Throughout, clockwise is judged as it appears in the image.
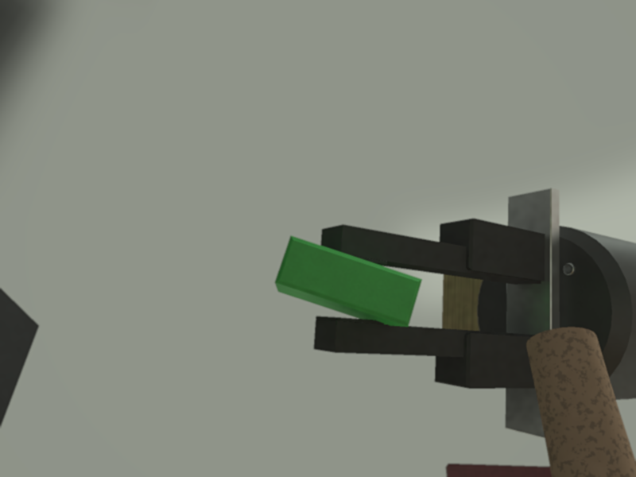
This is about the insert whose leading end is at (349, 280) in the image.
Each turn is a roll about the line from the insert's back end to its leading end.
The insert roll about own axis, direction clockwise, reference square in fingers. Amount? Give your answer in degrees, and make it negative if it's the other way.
14
